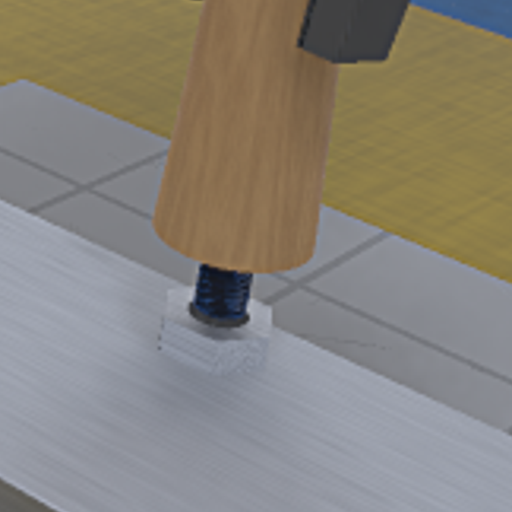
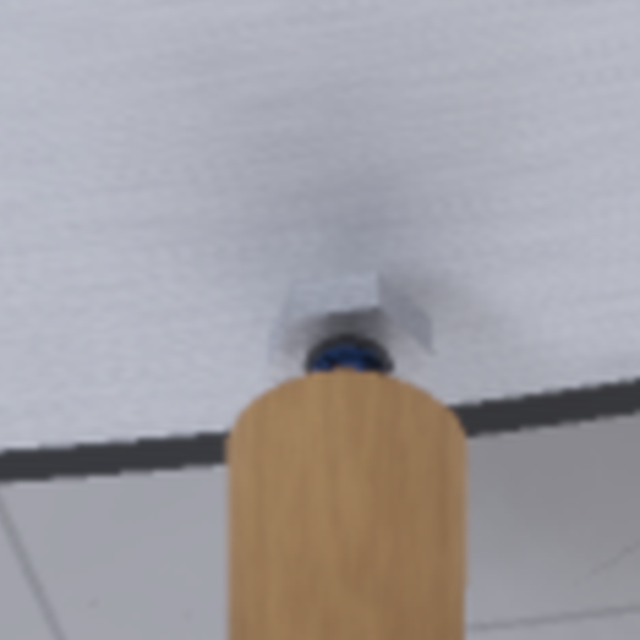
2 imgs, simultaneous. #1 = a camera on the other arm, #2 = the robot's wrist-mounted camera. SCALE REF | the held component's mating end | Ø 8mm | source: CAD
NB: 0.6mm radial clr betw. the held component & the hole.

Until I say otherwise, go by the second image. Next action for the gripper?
It's lined up and straight, so guide it straight in.
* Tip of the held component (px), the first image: (219, 307)
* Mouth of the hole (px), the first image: (218, 312)
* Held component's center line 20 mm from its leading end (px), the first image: (242, 183)
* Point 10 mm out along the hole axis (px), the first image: (229, 251)
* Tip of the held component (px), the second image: (348, 372)
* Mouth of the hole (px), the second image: (348, 367)
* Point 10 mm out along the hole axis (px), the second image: (347, 435)
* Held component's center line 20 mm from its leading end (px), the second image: (346, 516)
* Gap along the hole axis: 0.8 mm
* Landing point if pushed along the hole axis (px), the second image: (348, 367)
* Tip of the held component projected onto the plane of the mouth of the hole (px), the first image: (218, 312)

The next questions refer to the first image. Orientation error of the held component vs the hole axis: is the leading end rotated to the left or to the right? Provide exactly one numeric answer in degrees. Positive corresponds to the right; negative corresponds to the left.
0
